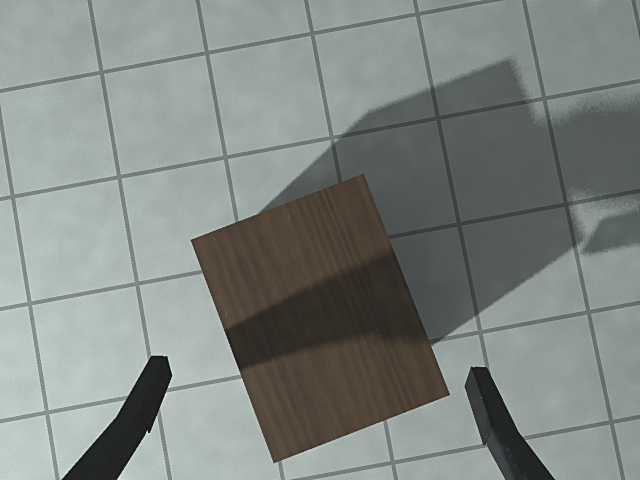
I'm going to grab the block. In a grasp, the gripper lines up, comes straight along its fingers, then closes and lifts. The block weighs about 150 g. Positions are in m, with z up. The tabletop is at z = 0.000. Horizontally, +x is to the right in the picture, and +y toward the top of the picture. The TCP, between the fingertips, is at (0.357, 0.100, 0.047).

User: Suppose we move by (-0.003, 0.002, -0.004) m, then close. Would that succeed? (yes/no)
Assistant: yes

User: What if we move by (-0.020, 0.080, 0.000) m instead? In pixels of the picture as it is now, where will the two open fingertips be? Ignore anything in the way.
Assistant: (117, 136) and (408, 146)

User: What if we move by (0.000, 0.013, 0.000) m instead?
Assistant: (170, 326) and (466, 336)
